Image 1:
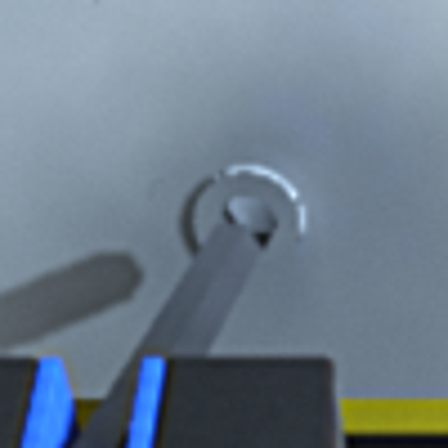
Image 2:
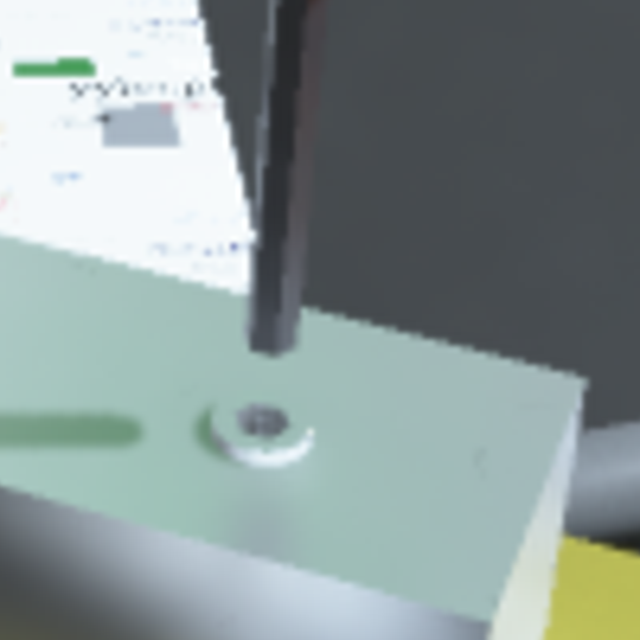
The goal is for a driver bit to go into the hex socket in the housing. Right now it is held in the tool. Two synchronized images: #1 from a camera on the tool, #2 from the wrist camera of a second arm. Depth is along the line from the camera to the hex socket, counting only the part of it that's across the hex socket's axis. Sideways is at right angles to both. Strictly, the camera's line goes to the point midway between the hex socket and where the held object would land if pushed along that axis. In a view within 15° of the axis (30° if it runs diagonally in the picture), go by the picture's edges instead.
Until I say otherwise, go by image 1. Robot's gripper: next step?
It's lined up and straight, so guide it straight in.
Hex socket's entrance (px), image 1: (247, 223)
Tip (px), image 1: (232, 249)
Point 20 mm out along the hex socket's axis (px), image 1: (202, 299)
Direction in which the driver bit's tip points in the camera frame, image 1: [0.00, -0.32, 0.95]
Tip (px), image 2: (270, 343)
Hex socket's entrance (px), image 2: (262, 420)
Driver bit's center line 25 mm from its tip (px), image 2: (292, 71)
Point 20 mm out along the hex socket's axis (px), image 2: (278, 215)
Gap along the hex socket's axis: 8 mm
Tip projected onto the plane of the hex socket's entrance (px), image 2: (263, 420)
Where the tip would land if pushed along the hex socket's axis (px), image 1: (248, 222)
